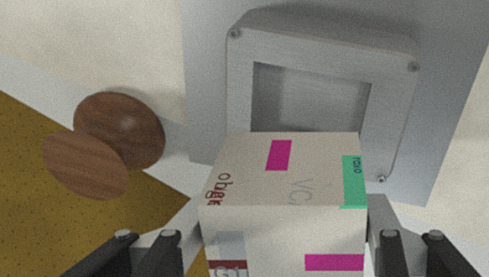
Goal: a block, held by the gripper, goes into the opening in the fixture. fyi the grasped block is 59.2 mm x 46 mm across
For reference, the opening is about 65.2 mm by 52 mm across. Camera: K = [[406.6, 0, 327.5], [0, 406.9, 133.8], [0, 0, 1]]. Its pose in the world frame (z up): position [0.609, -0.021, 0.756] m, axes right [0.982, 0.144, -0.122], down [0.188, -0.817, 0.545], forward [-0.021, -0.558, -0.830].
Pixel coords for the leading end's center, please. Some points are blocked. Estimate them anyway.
x=295, y=173
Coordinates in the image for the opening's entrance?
x=307, y=113
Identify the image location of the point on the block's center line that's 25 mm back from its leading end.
x=291, y=206
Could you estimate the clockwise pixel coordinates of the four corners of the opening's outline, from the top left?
x=253, y=60, x=372, y=83, x=354, y=159, x=249, y=139
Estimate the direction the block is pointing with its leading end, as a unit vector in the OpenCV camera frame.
[0.00, -0.49, 0.87]
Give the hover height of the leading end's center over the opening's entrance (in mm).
47.9
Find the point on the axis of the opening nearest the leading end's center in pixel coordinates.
x=290, y=163
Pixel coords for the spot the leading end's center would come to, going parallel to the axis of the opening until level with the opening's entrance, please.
x=310, y=121
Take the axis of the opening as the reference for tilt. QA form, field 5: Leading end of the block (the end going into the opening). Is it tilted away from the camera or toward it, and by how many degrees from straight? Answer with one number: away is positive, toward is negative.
5.7°
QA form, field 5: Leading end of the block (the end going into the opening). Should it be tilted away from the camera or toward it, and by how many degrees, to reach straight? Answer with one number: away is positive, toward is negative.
-5.7°
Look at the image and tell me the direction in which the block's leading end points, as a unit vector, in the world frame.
[-0.11, -0.08, -0.99]
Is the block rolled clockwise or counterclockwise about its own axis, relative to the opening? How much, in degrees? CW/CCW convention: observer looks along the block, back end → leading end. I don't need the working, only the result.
8.6 degrees counterclockwise
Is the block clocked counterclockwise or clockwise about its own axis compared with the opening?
Counterclockwise
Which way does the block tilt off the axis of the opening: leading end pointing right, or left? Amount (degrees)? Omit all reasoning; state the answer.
5.6 degrees left
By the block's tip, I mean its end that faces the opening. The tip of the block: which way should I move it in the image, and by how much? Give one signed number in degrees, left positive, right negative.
-5.6°
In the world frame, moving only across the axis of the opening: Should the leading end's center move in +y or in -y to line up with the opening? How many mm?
5.5 mm +y
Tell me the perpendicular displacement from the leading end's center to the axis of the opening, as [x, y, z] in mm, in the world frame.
[-2.8, 5.5, 0.0]
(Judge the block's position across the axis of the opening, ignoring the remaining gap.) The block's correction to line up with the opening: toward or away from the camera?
Toward
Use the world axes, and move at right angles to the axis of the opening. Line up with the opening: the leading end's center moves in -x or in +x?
-x
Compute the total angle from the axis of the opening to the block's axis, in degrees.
8.0
